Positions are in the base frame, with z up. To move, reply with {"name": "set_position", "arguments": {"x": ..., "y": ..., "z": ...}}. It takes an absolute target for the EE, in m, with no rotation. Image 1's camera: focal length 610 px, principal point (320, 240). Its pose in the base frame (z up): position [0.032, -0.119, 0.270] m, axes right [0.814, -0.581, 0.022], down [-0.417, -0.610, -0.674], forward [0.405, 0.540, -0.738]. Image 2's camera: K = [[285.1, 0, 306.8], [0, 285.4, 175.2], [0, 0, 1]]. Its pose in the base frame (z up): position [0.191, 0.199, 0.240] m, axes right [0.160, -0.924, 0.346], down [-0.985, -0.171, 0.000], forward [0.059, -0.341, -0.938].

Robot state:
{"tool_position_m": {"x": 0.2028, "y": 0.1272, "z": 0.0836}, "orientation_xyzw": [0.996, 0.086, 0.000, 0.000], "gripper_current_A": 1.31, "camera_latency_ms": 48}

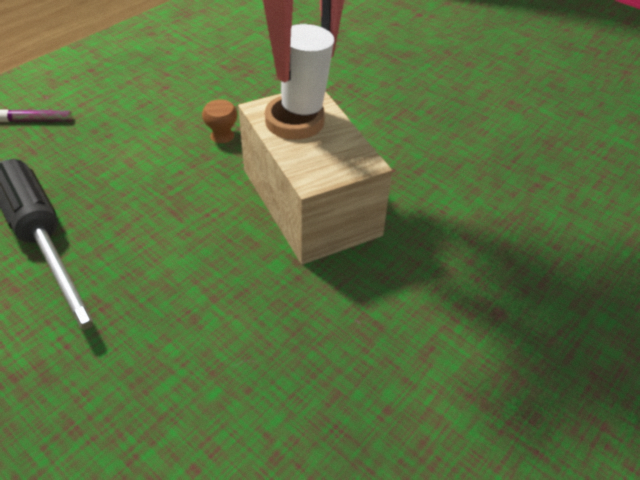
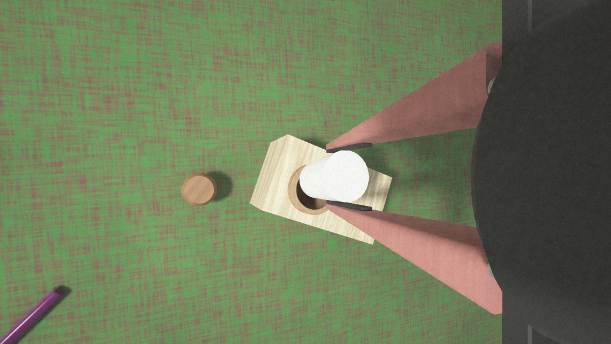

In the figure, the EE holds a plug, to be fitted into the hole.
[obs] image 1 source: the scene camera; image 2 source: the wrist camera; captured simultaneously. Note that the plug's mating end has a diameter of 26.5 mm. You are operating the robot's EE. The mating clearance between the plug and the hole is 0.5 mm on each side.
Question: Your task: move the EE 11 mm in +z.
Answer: {"name": "set_position", "arguments": {"x": 0.2028, "y": 0.1272, "z": 0.0946}}
